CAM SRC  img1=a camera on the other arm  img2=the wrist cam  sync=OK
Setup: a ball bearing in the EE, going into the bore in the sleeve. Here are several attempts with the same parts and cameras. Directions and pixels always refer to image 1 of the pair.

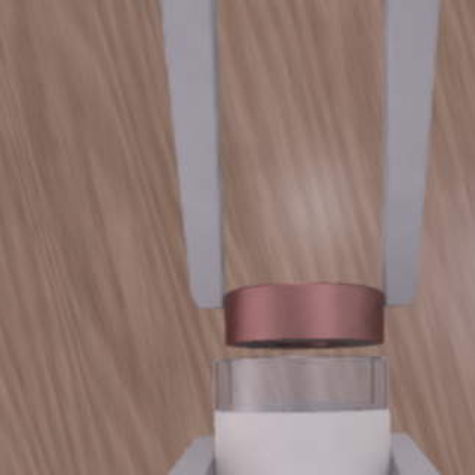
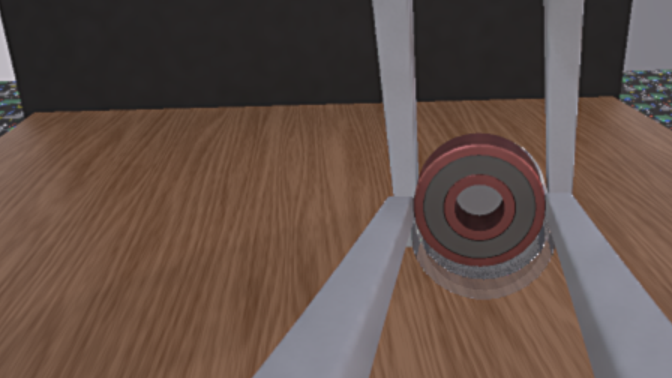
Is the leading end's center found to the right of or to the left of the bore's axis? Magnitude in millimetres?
Right, 1 mm

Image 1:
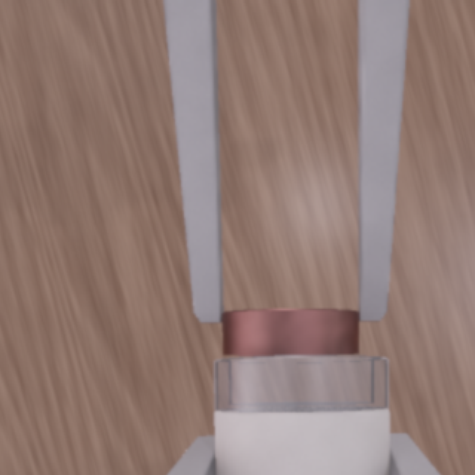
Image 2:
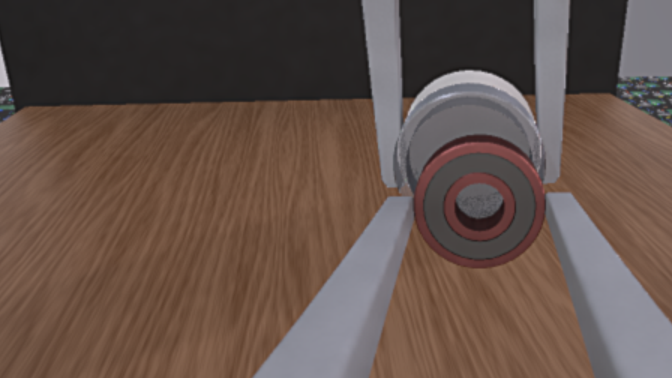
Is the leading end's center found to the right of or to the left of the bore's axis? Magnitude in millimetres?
Left, 2 mm

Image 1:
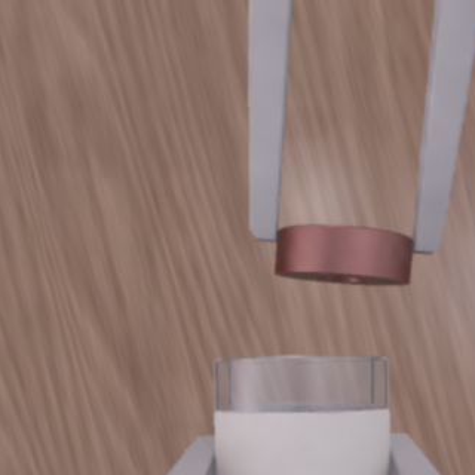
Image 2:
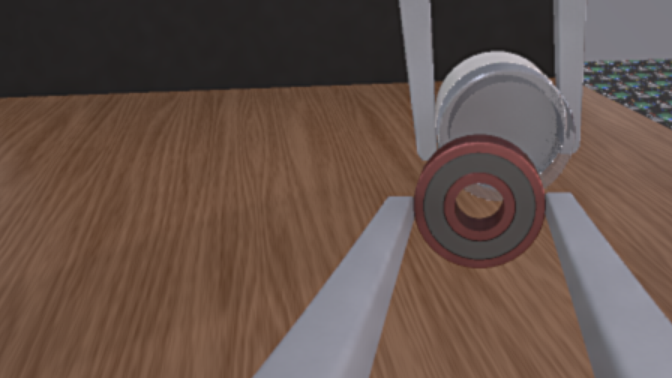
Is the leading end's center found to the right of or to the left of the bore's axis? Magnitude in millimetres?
Right, 8 mm

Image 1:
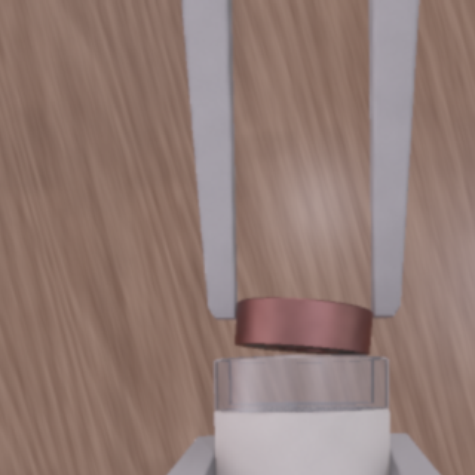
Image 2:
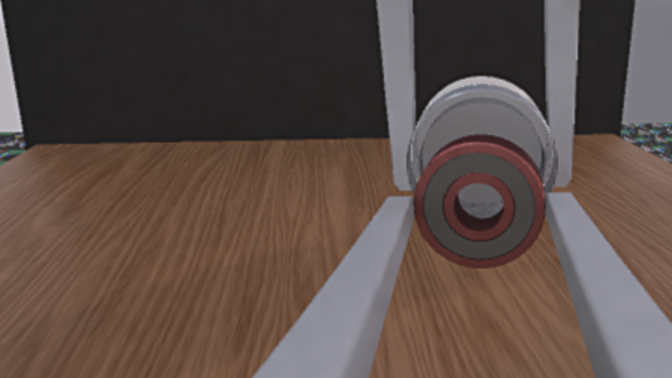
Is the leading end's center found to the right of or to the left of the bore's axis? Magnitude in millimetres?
0 mm
